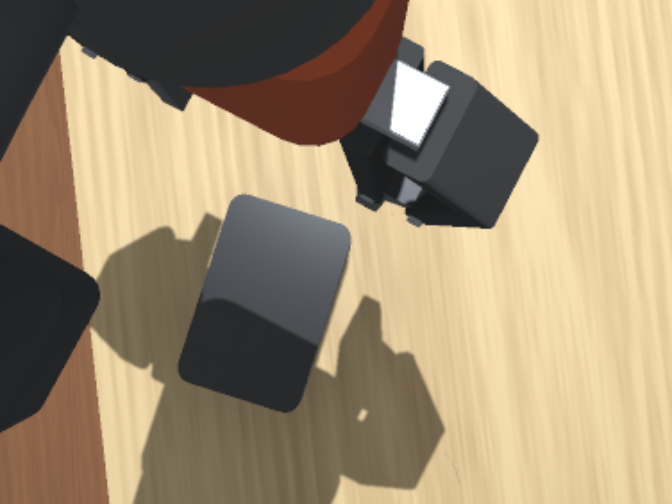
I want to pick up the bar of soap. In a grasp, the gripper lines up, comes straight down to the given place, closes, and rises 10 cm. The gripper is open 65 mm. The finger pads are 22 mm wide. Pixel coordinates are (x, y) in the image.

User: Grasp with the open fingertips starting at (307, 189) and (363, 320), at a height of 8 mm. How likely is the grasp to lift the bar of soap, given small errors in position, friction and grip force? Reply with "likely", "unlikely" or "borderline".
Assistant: unlikely
